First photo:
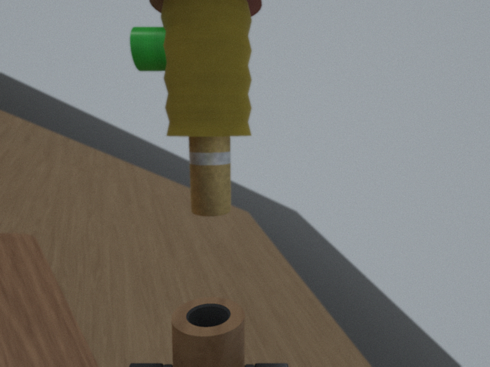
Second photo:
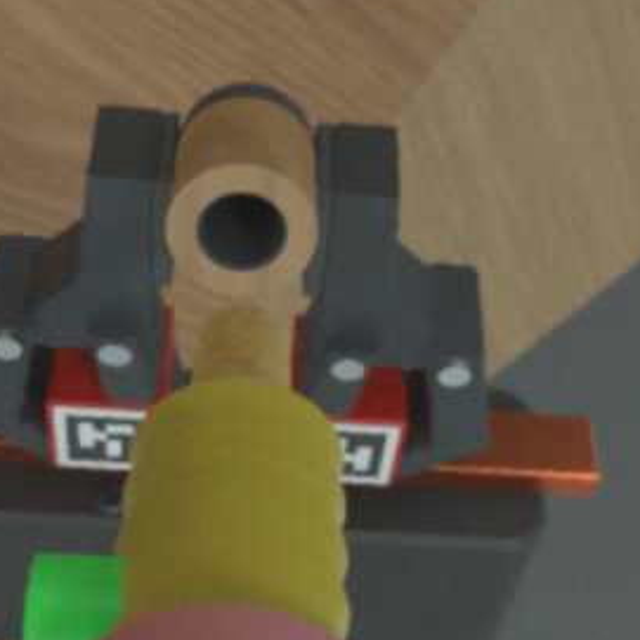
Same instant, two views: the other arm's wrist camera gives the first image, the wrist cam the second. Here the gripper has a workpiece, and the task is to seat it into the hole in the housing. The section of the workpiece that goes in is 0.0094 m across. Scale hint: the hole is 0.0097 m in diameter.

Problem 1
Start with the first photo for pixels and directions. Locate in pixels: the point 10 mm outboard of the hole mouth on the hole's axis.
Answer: (208, 274)
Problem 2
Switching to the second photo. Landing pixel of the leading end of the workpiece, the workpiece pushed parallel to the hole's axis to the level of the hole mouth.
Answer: (249, 221)
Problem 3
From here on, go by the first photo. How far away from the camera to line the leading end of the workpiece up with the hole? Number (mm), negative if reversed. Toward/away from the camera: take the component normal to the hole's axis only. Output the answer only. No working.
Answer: -1.4
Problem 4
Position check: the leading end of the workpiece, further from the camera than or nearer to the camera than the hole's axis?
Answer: Further
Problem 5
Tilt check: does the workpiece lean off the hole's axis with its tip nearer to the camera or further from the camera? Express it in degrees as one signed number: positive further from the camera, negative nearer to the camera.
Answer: +4
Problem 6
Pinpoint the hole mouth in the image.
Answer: (208, 314)
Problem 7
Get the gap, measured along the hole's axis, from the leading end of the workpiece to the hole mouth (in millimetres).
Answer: 25.1
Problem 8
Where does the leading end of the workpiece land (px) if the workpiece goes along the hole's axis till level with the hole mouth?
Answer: (212, 311)
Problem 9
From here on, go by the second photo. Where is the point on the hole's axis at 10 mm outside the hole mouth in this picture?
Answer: (239, 276)
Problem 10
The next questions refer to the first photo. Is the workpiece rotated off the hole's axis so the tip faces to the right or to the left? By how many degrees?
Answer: 1 degree right
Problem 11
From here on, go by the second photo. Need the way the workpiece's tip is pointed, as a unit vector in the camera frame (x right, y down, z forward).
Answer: [-0.01, -0.58, 0.81]
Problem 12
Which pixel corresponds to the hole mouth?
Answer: (241, 232)
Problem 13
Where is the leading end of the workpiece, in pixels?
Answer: (243, 341)
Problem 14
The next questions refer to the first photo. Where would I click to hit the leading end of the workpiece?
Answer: (211, 211)
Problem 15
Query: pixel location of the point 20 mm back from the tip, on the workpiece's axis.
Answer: (209, 126)
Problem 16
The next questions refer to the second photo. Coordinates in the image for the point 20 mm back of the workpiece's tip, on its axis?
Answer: (235, 478)
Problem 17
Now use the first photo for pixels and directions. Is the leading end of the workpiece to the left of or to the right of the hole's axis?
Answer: Right
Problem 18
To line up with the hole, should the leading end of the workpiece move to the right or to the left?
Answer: Left
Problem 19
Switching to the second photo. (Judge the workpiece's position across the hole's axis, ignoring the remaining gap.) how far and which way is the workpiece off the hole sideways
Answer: 0.8 mm right
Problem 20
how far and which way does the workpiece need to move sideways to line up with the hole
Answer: 0.8 mm left
